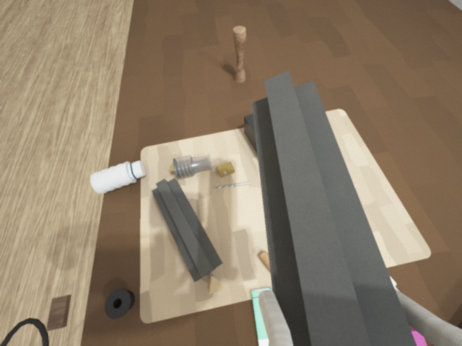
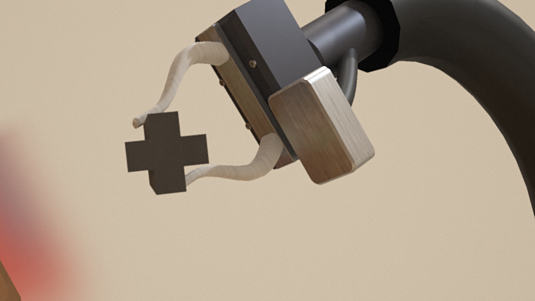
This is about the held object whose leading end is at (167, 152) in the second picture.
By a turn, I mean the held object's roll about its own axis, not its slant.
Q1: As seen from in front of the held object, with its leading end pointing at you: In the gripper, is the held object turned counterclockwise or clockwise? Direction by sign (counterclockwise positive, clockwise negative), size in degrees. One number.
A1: -25
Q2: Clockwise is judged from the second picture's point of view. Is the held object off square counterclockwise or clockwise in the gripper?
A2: Clockwise
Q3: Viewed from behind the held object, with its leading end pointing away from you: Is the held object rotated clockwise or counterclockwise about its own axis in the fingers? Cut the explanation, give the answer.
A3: Counterclockwise
